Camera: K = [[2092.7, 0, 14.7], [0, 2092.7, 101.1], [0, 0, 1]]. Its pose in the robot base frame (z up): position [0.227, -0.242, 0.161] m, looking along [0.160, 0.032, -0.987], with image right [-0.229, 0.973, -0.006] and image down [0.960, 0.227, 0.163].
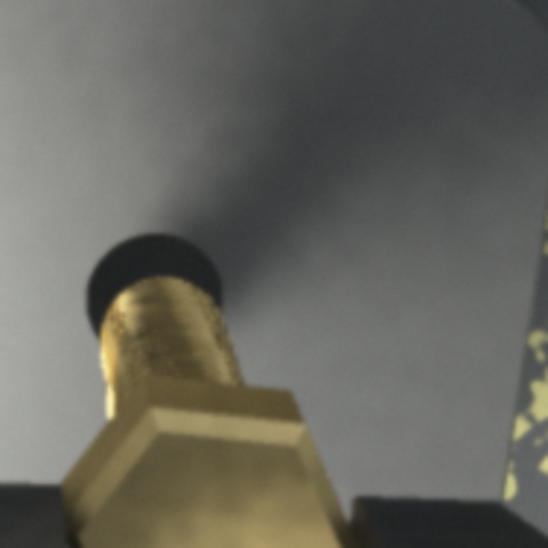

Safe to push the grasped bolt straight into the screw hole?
Yes. It's lined up and straight, so push it straight in.
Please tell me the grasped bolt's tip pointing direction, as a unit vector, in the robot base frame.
[0.00, 0.00, -1.00]
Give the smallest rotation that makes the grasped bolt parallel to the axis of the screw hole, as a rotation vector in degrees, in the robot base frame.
[0, 0, 0]
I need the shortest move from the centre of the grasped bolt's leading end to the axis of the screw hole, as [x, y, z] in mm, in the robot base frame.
[-0.3, -0.1, 0.0]
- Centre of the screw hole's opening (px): (154, 300)
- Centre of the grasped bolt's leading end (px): (162, 335)
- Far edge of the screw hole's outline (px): (169, 365)
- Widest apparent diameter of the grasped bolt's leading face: 121 px
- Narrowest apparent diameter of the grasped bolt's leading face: 116 px
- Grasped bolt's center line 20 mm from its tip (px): (186, 437)
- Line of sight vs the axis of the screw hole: 15°
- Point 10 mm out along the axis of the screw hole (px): (164, 342)
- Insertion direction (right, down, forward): [0.01, -0.16, 0.99]
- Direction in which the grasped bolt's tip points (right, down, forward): [0.01, -0.16, 0.99]
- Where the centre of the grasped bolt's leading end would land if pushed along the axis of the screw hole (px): (155, 305)
